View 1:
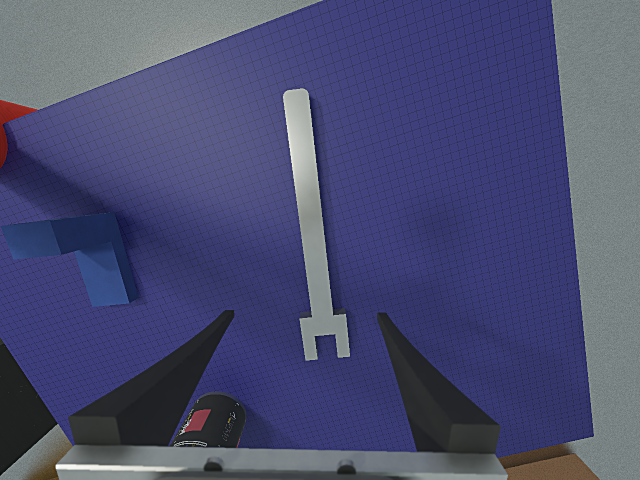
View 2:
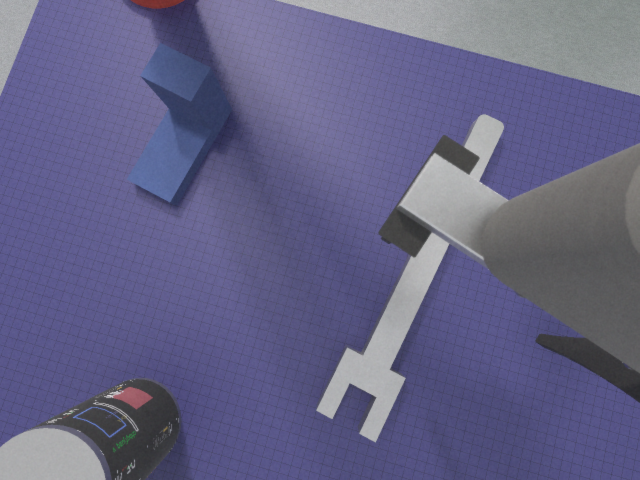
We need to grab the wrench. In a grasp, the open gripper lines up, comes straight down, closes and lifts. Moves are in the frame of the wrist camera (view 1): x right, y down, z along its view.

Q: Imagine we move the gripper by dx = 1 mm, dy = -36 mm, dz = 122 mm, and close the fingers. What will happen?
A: It's held firmly, and lifts cleanly.
